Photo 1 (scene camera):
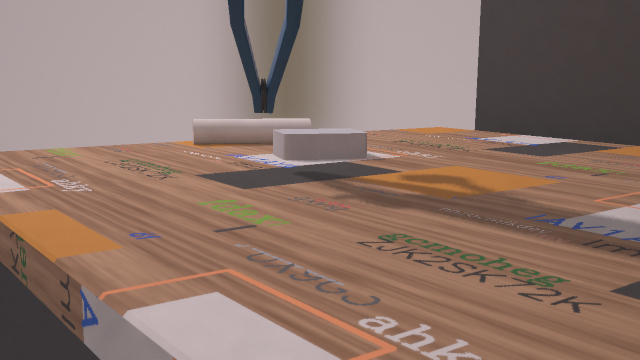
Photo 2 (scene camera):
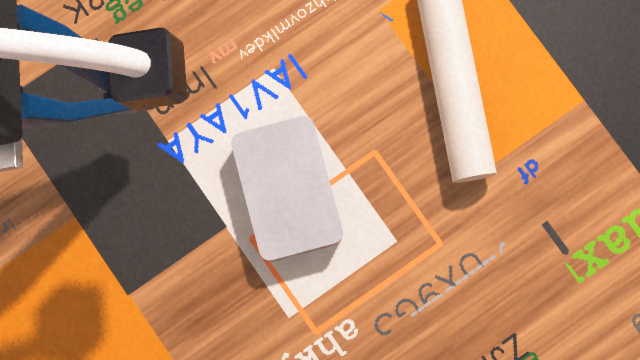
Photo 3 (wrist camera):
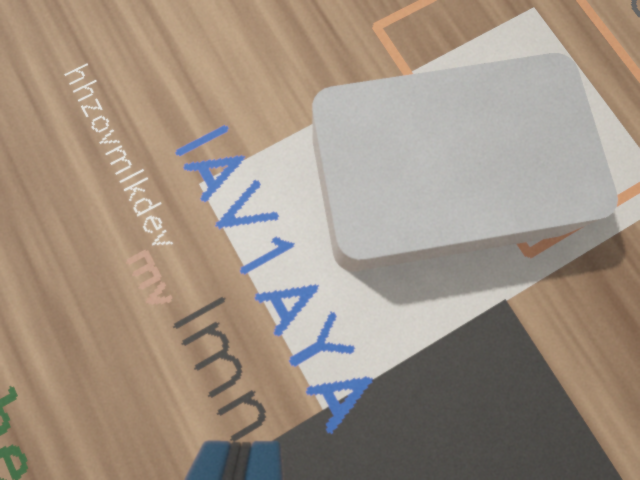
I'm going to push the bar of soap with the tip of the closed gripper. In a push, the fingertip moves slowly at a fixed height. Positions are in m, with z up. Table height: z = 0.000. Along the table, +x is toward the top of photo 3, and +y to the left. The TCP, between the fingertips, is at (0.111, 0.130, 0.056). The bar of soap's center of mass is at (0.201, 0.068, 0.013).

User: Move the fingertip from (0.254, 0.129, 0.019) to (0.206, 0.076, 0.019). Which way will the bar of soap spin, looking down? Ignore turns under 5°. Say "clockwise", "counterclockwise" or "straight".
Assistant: counterclockwise
